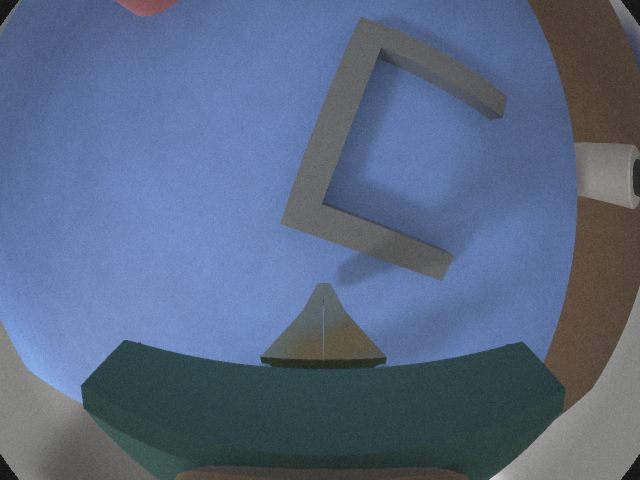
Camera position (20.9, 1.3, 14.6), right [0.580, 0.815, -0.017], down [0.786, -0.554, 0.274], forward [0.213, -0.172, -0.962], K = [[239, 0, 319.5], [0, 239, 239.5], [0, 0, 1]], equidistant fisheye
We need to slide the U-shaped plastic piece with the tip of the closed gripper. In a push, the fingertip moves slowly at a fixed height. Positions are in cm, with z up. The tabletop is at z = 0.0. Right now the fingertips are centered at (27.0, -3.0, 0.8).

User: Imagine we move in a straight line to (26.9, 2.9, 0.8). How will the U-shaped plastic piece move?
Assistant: It slides, and turns counterclockwise by about 10° (seen from above).

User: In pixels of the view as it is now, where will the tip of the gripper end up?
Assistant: (400, 241)

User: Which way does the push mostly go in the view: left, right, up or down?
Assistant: right

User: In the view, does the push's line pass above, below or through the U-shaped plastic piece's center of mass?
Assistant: Below it

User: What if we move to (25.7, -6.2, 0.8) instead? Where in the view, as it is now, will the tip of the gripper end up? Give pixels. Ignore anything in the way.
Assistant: (274, 302)

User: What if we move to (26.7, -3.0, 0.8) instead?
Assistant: (321, 289)
